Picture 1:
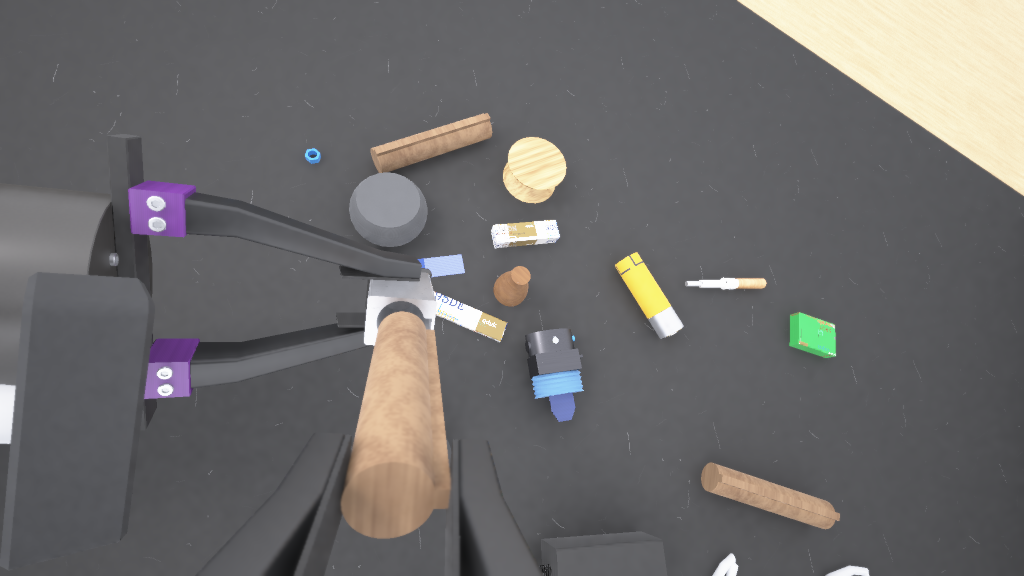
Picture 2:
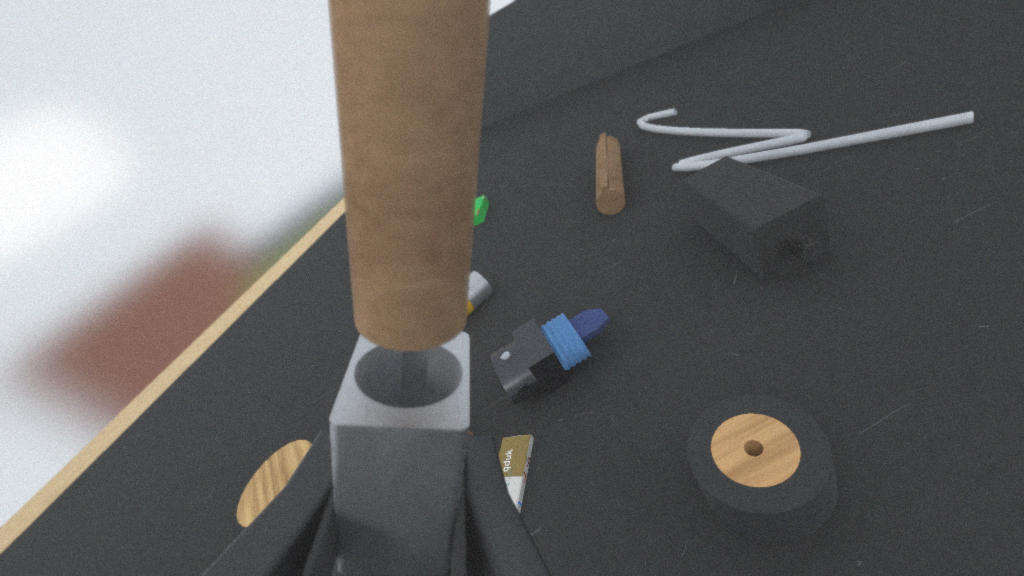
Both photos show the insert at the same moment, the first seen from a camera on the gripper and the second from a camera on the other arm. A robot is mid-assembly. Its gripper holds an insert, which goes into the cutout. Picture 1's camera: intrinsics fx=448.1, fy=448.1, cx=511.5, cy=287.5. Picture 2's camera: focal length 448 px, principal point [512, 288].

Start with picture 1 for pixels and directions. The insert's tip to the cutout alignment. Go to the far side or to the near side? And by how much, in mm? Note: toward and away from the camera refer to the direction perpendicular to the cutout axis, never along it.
0.1 mm to the far side
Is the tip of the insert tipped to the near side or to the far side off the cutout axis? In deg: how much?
3° to the far side
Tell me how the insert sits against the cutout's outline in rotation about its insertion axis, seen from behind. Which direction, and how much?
Counterclockwise, 2 degrees
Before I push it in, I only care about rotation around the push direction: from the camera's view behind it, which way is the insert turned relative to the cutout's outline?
Counterclockwise
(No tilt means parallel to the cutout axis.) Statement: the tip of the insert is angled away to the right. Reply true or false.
true
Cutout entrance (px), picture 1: [400, 322]
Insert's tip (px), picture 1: [402, 334]
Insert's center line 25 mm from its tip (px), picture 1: [400, 359]
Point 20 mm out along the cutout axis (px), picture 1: [401, 341]
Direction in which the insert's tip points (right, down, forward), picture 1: [-0.20, -0.28, 0.94]
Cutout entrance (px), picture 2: [410, 370]
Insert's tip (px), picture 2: [412, 316]
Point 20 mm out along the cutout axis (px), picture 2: [414, 282]
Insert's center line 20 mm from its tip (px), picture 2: [411, 216]
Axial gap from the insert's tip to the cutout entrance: 12.6 mm
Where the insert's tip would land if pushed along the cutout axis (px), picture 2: [409, 369]
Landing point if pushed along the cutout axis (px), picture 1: [401, 322]
